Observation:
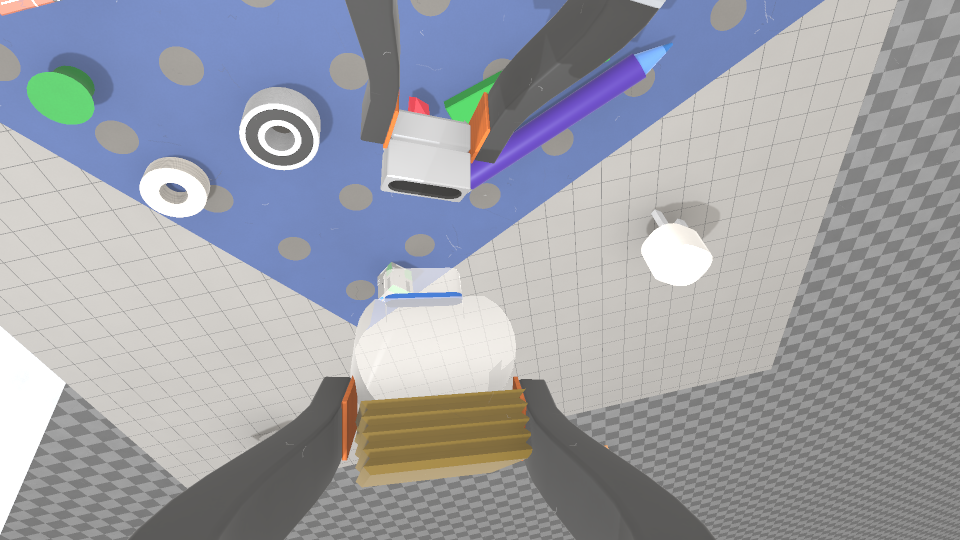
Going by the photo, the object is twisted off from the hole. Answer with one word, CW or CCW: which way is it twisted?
CCW
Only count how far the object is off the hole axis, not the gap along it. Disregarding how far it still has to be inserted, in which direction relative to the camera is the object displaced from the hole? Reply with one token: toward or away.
toward
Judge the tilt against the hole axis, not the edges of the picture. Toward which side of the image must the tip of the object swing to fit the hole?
Right
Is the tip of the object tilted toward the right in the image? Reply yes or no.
no
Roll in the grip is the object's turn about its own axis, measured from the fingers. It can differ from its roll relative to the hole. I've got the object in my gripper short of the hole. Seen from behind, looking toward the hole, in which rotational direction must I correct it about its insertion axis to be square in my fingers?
Counter-clockwise
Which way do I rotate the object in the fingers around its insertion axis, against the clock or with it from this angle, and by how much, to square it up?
Against the clock, 9°
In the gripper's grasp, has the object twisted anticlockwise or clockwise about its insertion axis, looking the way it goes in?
Clockwise
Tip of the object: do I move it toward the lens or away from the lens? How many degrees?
Toward the lens, 5°
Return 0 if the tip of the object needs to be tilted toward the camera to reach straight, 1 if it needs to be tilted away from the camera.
0
